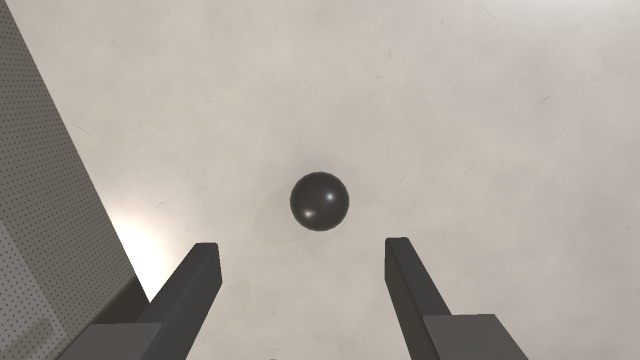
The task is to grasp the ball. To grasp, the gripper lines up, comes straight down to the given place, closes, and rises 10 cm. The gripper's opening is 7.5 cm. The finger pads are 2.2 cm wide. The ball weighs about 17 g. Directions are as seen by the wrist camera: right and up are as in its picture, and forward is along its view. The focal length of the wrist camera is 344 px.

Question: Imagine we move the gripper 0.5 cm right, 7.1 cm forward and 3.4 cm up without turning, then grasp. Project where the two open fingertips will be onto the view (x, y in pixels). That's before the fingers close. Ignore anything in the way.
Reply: [259, 186] and [371, 183]

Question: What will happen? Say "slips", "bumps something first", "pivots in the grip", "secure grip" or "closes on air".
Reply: secure grip

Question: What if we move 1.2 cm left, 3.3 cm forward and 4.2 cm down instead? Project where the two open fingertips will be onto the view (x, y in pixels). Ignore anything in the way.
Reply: [217, 323] and [352, 319]

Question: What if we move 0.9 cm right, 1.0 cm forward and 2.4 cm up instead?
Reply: [245, 209] and [399, 204]
